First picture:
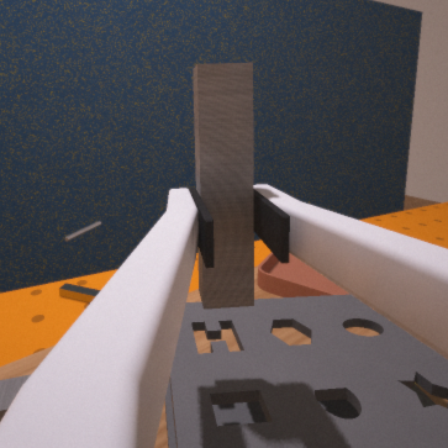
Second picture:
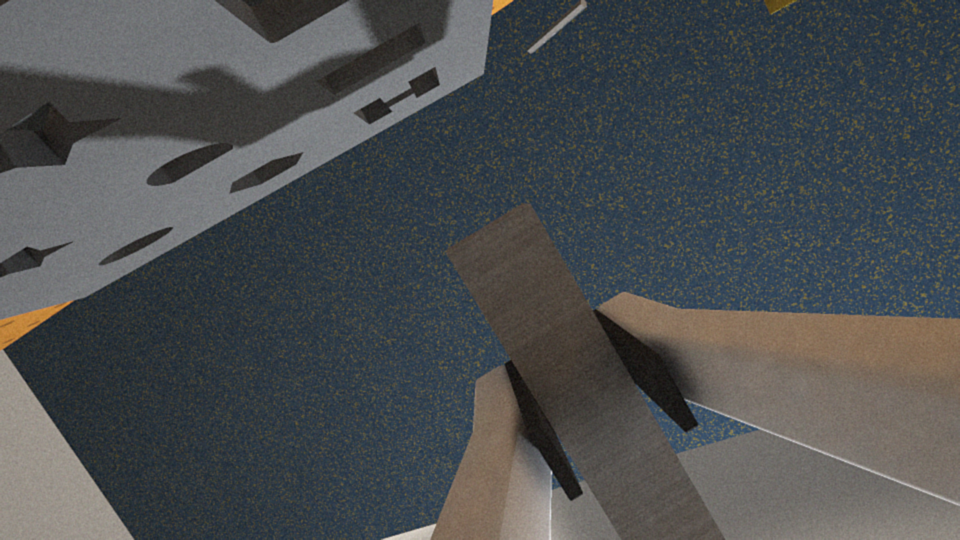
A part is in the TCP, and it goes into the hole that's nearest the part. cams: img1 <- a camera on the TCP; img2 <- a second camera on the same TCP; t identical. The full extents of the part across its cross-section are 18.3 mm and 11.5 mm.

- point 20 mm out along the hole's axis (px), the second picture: [431, 165]
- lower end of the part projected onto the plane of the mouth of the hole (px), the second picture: [398, 65]
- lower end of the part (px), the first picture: [225, 298]
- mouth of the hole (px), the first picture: [239, 406]
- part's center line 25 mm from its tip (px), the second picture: [549, 333]
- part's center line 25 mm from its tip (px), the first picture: [224, 234]
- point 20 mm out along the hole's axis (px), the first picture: [241, 355]

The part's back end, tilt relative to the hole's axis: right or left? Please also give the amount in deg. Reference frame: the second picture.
2° right

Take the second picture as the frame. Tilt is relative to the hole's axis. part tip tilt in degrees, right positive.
-2
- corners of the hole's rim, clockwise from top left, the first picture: [209, 393], [259, 389], [272, 421], [217, 426]

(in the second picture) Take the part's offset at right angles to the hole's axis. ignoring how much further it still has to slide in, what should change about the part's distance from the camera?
make it closer

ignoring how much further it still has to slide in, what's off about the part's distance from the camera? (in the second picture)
it's too far
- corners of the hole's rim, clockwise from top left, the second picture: [315, 81], [419, 22], [425, 43], [334, 94]

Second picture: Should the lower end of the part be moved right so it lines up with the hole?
no

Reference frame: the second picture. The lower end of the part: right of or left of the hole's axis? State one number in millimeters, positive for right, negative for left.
3
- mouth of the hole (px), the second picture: [373, 61]
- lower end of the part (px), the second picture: [486, 227]
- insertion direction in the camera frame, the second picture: [-0.48, -0.87, -0.13]
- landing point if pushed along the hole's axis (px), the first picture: [223, 382]
